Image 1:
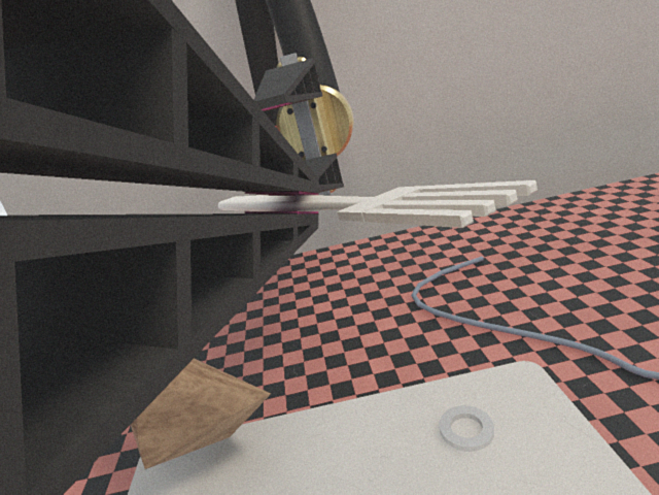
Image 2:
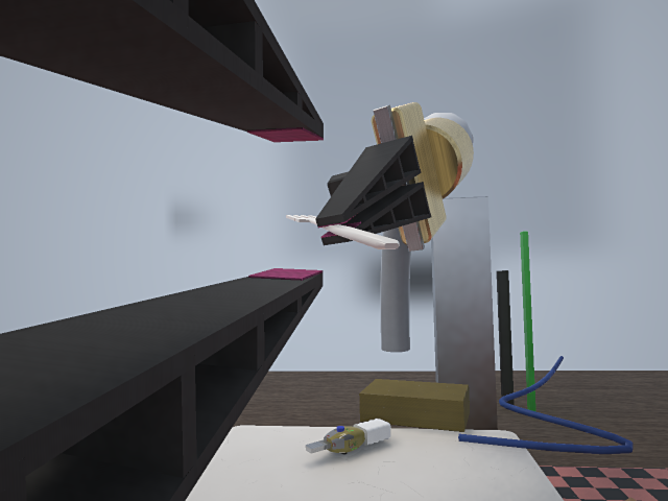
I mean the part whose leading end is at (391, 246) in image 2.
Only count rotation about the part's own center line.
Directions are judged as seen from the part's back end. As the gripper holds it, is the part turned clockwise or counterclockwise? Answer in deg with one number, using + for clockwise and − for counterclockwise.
-19
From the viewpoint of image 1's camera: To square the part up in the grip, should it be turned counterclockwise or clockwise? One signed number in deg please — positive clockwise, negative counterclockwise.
19
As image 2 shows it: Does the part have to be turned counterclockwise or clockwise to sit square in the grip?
counterclockwise
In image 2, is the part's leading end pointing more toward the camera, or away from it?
toward
